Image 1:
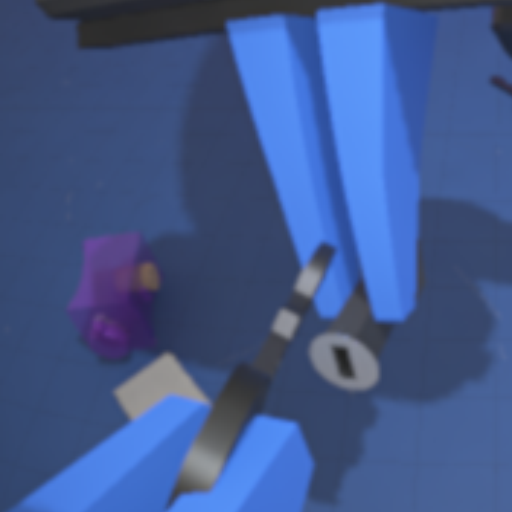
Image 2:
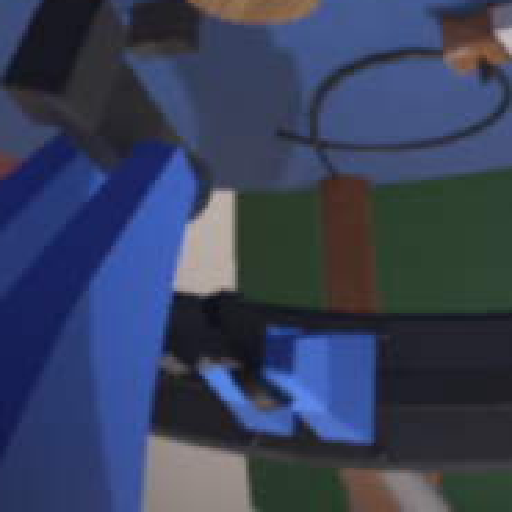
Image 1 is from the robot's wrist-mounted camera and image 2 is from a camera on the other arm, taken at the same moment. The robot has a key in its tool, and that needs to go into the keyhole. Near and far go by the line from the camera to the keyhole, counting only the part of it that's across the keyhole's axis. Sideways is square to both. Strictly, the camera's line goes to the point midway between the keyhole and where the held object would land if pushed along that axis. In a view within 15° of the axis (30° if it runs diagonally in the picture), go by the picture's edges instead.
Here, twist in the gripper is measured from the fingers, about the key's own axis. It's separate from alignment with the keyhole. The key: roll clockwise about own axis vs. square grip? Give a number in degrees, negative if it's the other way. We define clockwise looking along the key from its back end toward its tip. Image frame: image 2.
30
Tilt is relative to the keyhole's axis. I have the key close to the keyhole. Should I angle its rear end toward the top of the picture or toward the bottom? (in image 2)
Bottom
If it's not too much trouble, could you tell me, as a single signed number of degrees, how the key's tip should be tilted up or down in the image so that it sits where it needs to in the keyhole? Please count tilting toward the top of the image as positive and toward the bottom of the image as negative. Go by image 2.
+10°
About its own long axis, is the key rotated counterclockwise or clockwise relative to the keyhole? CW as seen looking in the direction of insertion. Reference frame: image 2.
clockwise
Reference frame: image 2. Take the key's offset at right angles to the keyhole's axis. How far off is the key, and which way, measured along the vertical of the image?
25.4 mm toward the bottom
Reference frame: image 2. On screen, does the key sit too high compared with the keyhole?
No
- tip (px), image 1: (328, 248)
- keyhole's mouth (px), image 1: (343, 362)
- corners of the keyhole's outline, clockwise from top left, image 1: (330, 344), (347, 346), (357, 380), (339, 377)
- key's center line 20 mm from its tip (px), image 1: (279, 340)
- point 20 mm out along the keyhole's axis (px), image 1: (301, 439)
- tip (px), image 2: (157, 349)
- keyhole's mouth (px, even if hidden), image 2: (171, 188)
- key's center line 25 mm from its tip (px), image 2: (220, 351)
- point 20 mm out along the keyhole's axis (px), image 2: (214, 233)
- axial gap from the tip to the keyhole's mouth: 0.4 mm
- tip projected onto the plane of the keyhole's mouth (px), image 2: (155, 348)
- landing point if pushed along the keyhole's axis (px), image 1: (329, 247)
